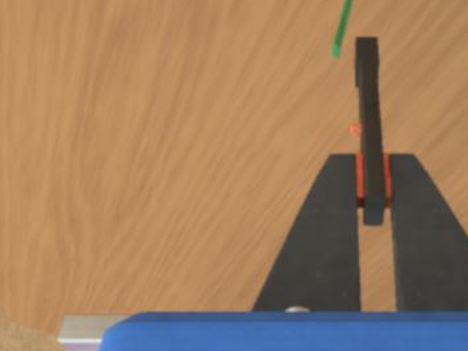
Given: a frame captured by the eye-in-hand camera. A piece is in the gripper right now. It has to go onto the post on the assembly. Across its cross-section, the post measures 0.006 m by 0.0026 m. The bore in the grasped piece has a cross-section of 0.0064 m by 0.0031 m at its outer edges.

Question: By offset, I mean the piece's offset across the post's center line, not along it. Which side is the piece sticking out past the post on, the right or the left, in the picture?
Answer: right
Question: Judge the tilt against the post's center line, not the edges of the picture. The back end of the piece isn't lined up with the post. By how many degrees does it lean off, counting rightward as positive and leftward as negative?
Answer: +9°
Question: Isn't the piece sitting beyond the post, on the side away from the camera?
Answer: No
